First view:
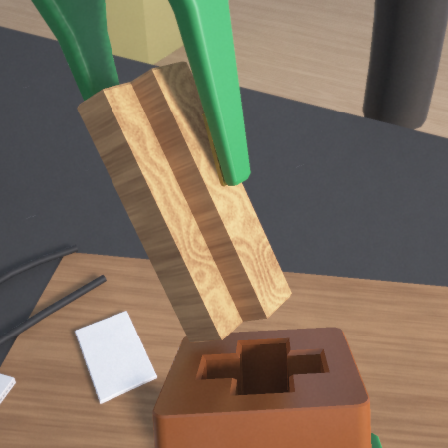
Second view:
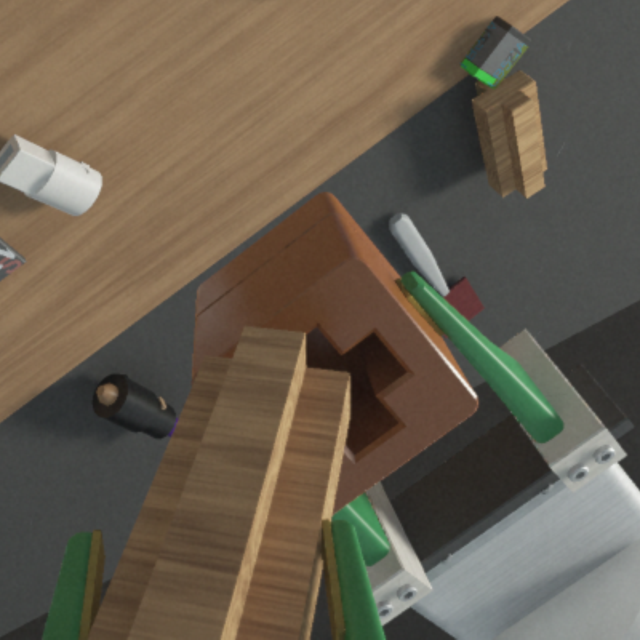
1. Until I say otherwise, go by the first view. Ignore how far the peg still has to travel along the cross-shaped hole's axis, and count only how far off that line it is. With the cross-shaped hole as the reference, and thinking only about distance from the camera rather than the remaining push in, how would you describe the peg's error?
Further from the camera than the target
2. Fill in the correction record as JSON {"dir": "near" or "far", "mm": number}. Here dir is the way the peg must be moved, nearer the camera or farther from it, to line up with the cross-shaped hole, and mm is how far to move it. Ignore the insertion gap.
{"dir": "near", "mm": 14}
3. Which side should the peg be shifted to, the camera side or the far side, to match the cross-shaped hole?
The camera side, 14 mm.
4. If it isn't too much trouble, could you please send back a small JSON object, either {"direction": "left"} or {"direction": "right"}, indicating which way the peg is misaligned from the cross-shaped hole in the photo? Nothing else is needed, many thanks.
{"direction": "left"}
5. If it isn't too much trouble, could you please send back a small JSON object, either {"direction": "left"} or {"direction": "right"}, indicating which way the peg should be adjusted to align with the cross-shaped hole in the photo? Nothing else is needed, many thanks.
{"direction": "right"}
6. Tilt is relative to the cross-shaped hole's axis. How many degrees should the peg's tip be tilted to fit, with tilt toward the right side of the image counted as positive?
-21.5°
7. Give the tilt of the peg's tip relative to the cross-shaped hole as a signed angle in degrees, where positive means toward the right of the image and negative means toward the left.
+21.5°
